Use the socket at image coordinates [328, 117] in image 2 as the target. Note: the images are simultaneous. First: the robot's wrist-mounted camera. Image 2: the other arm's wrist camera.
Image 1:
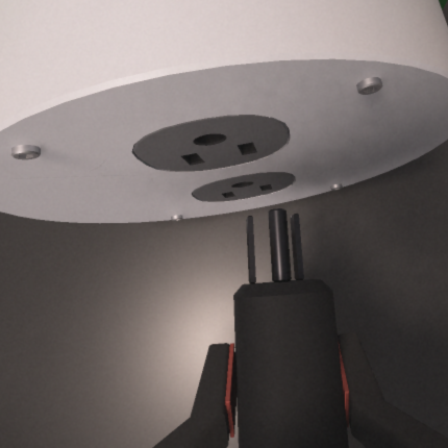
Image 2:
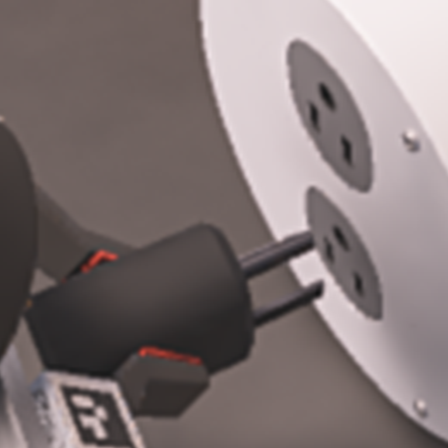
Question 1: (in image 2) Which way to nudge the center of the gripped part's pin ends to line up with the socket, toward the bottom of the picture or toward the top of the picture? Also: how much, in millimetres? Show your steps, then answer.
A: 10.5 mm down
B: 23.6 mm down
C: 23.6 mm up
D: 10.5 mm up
Tip at x=311, y=252, socket at x=328, y=117
Gap along the axis ≈ 12.4 mm
Pushed straight in, it lands at x=358, y=225
Its miss has a component of 109.4 px toward the bottom of the picture
Scale that way ≈ 4.64 px/mm
Offset = 109.4 / 4.64 = 23.6 mm
Final answer: C
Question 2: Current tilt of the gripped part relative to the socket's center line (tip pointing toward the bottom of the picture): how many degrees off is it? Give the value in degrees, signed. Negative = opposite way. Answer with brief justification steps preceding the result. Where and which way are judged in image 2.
Tip at x=311, y=252
50 mm back along its center line: x=86, y=355
If it were straight, that would be at x=96, y=375
The difference has a component of 22.0 px toward the top of the picture
At about 5.05 px/mm, that's 22.0 / 5.05 = 4.4 mm
Its tail end leans asin(4.4 / 50) = 5° that way, so its tip points toward the bottom of the picture
Final answer: 5
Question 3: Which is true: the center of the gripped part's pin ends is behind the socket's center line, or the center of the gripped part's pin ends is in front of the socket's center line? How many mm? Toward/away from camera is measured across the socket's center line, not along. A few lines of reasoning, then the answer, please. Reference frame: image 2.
Image 2: tip at x=311, y=252, socket at x=328, y=117
Image 1: tip at x=274, y=213, socket at x=215, y=147
Let g be the gap along the axis, d the offset away from image 2's camera, and s the offset downward in image 2
s ≈ 23.6 mm
In image 2 it looks 16.6 mm out along the axis: 0.94 g + 0.34 d - 0.02 s = 16.6
In image 1 it looks 13.0 mm across the axis (right is positive): -0.49 d + 0.87 s = 13.0
Solving: g = 12.6 mm, d = 15.4 mm
Final answer: Behind, 15.4 mm
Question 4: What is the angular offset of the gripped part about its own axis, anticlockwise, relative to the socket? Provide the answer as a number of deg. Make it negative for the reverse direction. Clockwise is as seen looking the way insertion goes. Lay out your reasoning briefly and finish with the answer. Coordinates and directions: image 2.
Across its tip, its midline runs from x=297, y=226 to x=326, y=279
Matched to the socket, that would run from x=297, y=230 to x=326, y=275
So it's rolled about 12° clockwise
Final answer: -12
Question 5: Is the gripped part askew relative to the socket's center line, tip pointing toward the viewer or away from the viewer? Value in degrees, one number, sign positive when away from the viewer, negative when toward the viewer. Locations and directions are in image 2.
-4
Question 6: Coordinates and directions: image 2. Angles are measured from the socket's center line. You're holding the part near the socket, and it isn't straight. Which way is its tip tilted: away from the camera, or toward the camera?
toward
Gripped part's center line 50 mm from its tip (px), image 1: x=288, y=429
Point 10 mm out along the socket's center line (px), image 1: x=222, y=192
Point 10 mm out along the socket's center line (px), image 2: x=288, y=138
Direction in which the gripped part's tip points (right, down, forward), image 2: [0.86, -0.34, 0.38]
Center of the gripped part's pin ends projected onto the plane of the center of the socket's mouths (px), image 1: x=266, y=169
